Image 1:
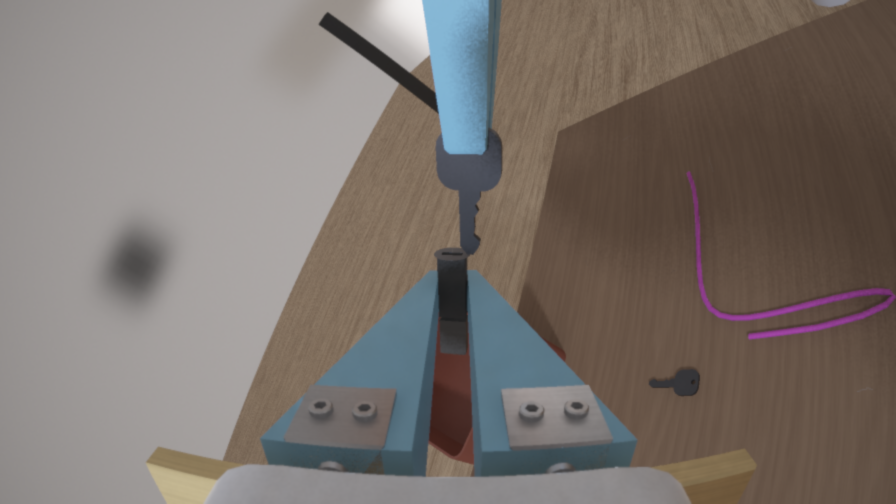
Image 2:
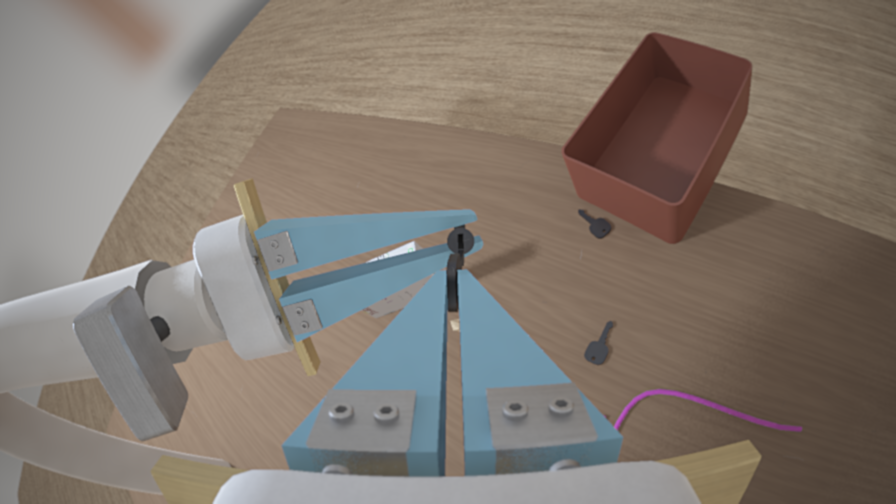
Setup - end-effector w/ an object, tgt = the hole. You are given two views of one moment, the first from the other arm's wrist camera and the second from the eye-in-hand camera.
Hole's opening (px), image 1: [452, 253]
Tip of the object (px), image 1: [470, 253]
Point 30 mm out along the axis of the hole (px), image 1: [450, 170]
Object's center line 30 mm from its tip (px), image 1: [469, 171]
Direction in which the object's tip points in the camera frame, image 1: [0.04, 0.89, 0.46]
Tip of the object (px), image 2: [461, 255]
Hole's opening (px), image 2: [460, 241]
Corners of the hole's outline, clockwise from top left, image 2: [457, 233], [463, 233], [464, 248], [458, 249]
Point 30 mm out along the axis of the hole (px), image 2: [462, 261]
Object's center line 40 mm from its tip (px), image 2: [452, 288]
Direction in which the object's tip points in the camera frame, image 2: [0.12, -0.31, 0.94]
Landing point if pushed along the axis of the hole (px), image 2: [461, 254]
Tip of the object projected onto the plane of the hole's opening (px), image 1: [470, 254]
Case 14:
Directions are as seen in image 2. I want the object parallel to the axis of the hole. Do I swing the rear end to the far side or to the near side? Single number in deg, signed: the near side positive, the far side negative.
1
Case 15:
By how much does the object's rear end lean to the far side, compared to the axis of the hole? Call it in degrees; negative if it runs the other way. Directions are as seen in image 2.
1
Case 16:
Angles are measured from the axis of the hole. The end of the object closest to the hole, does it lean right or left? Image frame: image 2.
It leans right.
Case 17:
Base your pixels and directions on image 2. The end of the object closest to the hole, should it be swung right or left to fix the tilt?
It should be swung left.
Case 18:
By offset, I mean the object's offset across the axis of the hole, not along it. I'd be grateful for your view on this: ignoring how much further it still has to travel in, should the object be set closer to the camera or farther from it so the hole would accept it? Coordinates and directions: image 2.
closer
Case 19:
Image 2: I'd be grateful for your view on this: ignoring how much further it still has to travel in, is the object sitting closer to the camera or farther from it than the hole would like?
farther
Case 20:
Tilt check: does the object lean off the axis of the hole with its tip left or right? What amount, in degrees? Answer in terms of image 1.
0°
